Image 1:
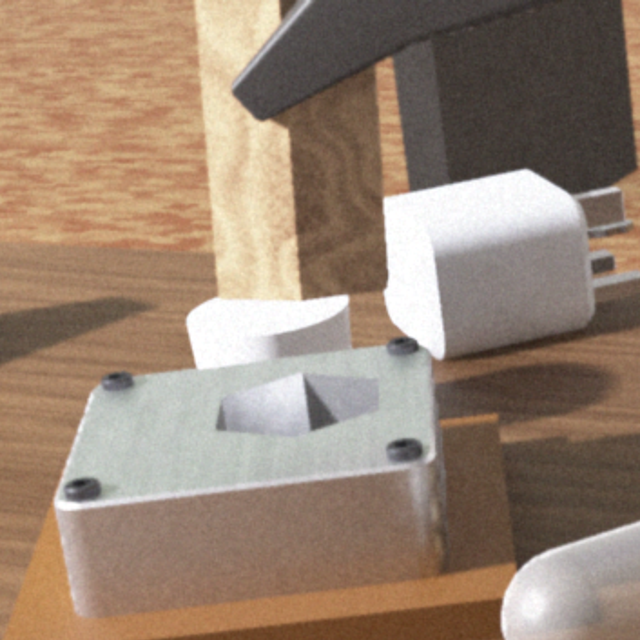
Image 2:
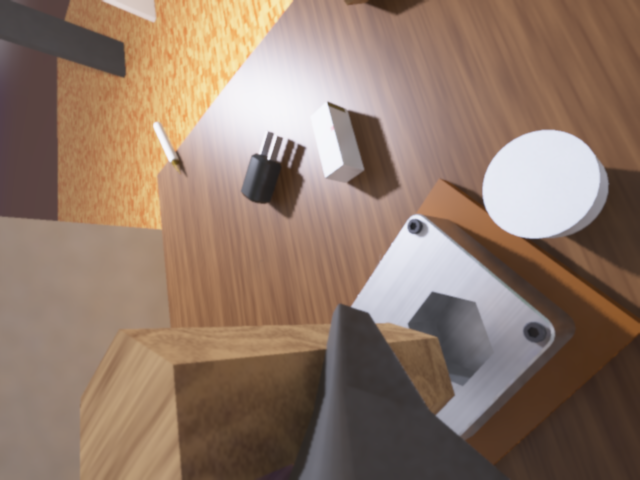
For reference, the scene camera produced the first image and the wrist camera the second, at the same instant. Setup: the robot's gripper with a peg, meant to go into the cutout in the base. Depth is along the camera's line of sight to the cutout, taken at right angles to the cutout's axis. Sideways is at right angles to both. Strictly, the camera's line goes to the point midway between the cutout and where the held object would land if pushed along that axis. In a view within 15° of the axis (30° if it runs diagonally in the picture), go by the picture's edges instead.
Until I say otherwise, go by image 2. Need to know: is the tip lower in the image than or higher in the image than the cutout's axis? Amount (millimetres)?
lower, 9 mm
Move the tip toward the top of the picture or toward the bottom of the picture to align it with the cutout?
up
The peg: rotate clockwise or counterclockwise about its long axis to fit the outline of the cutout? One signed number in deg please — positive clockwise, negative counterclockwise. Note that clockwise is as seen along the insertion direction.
0.0
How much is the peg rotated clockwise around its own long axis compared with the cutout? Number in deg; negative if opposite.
0.0
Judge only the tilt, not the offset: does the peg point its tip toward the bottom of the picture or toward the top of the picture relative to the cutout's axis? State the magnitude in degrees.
down, 1.4 degrees
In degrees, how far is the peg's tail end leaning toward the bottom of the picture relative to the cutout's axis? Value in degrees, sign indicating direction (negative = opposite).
-1.4
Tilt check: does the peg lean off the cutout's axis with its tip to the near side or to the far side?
far side
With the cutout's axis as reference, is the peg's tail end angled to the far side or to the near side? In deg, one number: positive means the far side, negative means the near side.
-9.5
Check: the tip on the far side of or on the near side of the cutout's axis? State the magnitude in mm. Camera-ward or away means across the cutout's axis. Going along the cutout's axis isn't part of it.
far side, 5 mm
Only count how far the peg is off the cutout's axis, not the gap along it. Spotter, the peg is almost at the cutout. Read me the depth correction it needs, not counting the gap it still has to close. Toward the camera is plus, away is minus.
+5 mm
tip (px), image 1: [306, 288]
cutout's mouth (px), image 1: [298, 403]
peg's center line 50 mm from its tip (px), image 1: [285, 16]
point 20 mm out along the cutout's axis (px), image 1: [283, 306]
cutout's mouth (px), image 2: [446, 336]
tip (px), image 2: [403, 374]
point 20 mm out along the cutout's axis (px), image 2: [416, 342]
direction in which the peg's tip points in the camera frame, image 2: [0.63, 0.15, 0.77]
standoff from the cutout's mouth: 26 mm
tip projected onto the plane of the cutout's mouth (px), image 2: [443, 363]
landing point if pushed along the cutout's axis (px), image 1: [325, 416]
